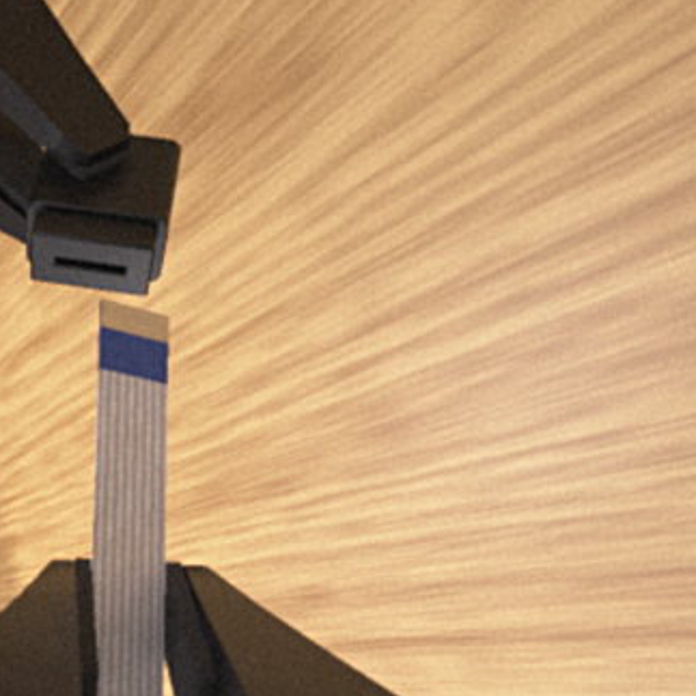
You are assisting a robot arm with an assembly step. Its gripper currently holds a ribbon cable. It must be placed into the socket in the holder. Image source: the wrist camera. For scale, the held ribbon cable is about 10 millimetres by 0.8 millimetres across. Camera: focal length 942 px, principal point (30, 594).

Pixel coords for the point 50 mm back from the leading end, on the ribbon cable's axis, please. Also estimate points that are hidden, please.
(126, 681)

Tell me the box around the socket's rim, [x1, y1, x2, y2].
[55, 257, 125, 275]

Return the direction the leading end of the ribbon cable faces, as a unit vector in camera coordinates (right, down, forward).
[0.05, -0.97, 0.24]

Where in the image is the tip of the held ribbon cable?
(134, 308)

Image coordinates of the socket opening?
(90, 266)

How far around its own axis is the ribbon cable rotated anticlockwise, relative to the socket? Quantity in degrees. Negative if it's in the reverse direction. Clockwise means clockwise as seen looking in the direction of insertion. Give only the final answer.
-23

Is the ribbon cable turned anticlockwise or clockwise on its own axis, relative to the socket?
clockwise

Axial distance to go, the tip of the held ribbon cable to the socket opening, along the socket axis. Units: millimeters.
17.6 mm

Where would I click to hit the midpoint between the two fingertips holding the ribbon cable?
(125, 595)

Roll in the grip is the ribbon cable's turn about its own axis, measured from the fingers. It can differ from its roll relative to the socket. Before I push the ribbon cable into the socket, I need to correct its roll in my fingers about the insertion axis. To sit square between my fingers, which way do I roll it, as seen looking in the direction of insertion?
Counterclockwise

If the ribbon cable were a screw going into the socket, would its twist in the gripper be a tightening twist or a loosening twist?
It would be a tightening twist of 23 degrees.

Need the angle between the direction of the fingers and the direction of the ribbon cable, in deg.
54 degrees

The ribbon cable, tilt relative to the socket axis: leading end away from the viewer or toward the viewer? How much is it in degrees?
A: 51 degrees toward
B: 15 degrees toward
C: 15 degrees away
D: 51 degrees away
B

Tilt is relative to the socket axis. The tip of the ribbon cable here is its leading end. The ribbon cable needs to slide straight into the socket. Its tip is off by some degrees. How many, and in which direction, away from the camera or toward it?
15 degrees, toward the camera.

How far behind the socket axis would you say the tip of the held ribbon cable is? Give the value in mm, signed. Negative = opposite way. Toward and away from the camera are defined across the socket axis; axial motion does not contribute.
-10.1

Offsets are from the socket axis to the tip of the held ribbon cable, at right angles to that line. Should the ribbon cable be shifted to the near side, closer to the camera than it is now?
No

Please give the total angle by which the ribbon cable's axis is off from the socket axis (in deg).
17 degrees
